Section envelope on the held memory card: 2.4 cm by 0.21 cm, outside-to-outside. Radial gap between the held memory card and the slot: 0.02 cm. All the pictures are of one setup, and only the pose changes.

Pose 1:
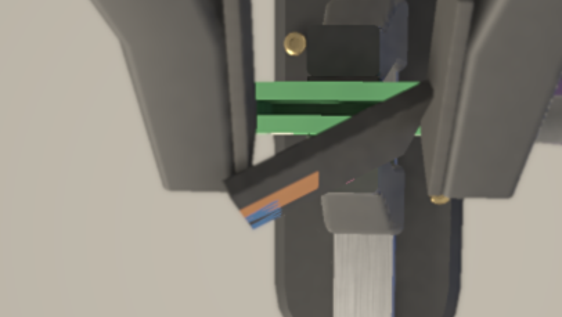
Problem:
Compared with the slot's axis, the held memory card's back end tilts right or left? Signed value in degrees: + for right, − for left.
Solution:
7.9
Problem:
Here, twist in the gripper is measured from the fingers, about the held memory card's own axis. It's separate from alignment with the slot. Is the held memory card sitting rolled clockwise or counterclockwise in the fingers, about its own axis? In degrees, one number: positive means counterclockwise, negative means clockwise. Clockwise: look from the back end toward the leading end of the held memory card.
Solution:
28.2
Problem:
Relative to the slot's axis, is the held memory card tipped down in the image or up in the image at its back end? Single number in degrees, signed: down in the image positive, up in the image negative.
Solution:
-12.2
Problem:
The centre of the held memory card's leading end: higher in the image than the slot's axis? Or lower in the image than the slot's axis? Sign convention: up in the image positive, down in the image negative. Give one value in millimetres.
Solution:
-11.3
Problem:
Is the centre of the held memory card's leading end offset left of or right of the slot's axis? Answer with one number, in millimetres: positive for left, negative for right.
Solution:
0.1
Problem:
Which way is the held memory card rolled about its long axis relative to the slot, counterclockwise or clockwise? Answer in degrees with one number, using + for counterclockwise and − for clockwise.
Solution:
28.2

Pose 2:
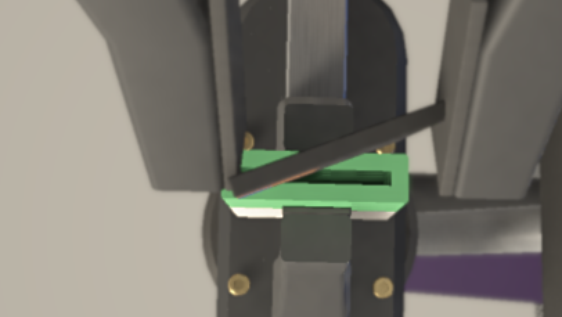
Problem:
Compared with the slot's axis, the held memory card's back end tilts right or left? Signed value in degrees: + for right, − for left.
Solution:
3.3
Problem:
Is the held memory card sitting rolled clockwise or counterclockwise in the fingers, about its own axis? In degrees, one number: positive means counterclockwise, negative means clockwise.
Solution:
21.4
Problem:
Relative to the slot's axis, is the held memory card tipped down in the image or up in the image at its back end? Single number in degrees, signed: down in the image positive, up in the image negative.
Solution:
6.2
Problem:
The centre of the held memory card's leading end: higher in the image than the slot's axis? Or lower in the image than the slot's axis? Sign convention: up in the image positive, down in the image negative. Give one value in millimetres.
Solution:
-0.1
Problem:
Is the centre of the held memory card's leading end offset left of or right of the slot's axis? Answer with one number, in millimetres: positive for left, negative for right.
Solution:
0.1
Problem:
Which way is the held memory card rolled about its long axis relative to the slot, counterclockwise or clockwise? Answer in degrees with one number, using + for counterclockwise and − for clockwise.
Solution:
21.7

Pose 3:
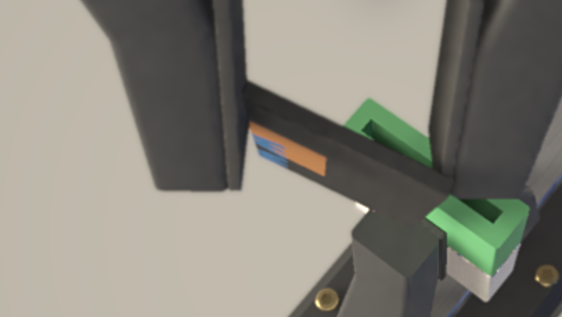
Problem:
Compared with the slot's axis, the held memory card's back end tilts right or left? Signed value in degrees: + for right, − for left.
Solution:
6.6
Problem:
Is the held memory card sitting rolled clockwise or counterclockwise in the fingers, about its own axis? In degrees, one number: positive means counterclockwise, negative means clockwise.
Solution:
-24.7
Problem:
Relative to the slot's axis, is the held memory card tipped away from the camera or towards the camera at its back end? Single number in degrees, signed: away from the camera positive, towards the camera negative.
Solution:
-14.9
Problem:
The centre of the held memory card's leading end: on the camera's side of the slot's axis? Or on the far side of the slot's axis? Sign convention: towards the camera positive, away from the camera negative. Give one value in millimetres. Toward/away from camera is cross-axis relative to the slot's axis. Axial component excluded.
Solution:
1.3
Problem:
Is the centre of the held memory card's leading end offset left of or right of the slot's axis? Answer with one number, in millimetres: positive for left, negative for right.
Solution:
13.4
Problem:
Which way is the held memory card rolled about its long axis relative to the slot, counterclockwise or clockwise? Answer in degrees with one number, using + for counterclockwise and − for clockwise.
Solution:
13.8
